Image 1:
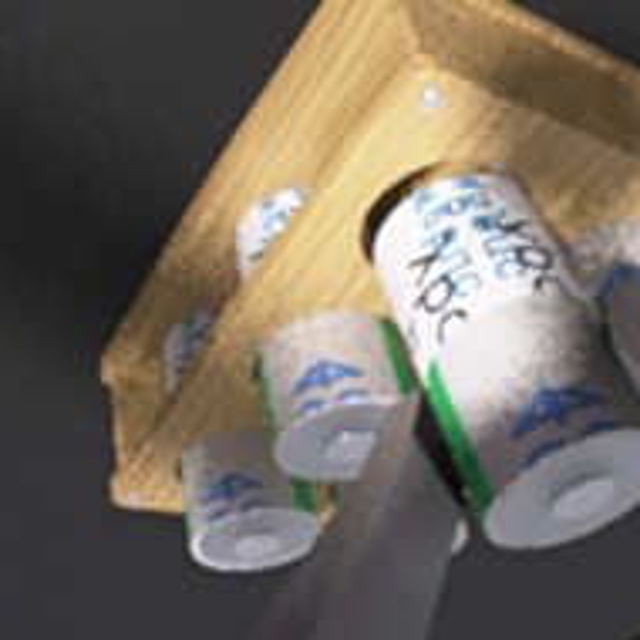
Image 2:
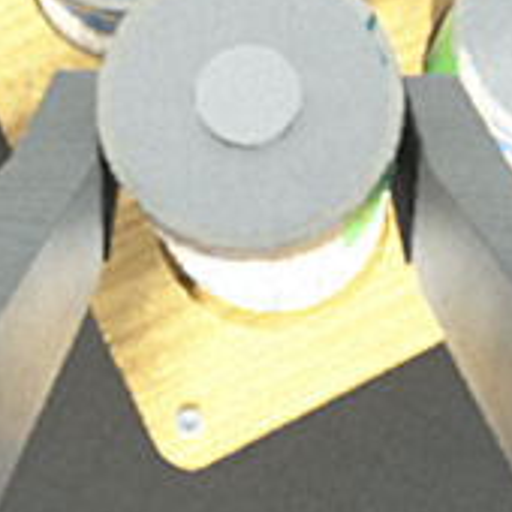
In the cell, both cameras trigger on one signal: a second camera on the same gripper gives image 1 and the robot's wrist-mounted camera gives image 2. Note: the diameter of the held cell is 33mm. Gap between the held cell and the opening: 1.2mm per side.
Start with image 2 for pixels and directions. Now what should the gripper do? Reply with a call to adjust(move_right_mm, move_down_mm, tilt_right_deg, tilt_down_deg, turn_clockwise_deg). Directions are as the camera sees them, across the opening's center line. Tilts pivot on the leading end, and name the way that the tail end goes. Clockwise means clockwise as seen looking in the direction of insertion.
adjust(0.1, 1.6, 5, -1, 0)

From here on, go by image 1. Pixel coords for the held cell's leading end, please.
(454,238)

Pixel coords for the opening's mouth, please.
(446,224)

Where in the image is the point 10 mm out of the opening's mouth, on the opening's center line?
(460,261)

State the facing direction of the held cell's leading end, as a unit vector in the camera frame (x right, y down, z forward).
[-0.37, -0.70, 0.61]

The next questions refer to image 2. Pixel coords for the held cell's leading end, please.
(271,198)

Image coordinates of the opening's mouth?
(271,212)

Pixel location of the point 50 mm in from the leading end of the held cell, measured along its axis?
(253,120)

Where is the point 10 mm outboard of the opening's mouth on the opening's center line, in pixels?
(274,199)

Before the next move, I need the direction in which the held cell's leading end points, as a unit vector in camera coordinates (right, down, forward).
[0.08, 0.23, 0.97]

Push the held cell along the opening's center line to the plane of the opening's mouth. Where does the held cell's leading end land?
(270,202)

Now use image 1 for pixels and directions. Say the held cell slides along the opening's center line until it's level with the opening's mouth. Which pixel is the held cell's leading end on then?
(450,228)

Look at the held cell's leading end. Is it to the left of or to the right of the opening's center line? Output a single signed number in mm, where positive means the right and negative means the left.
0.5
